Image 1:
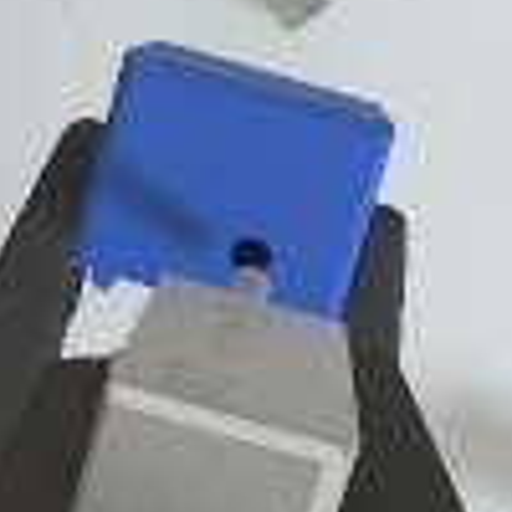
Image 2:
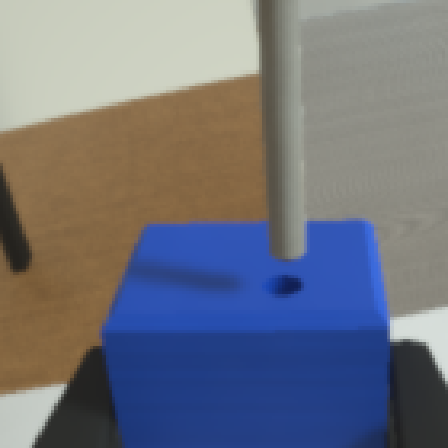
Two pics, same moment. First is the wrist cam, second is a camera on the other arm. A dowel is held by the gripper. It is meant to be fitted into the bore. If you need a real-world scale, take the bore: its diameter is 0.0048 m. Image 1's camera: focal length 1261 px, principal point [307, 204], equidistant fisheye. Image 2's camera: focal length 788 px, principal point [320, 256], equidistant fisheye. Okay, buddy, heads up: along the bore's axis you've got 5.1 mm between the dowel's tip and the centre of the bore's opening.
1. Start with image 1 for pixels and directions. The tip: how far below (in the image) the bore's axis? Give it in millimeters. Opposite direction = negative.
2.0
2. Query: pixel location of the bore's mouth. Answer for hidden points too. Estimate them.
[250, 256]
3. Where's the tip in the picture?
[250, 283]
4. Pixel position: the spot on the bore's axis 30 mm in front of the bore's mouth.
[237, 319]
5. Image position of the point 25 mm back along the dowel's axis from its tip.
[239, 336]
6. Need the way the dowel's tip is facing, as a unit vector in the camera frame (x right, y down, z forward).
[0.00, -0.14, 0.99]
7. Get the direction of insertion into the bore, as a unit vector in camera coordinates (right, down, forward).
[0.00, -0.16, 0.99]
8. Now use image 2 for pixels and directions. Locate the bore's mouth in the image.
[282, 285]
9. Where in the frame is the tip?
[287, 255]
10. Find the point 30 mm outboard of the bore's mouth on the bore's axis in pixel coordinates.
[273, 34]
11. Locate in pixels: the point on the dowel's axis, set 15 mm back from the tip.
[282, 129]
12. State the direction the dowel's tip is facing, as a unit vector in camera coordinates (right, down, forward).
[0.02, 0.89, 0.46]
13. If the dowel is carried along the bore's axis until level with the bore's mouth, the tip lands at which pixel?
[288, 293]
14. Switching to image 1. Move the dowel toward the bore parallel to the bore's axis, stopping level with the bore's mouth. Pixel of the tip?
[252, 273]
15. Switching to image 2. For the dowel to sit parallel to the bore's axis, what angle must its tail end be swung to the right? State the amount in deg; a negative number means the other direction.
0
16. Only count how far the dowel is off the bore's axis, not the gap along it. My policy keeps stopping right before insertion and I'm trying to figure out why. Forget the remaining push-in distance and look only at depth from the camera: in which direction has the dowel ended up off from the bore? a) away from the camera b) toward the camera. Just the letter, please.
b
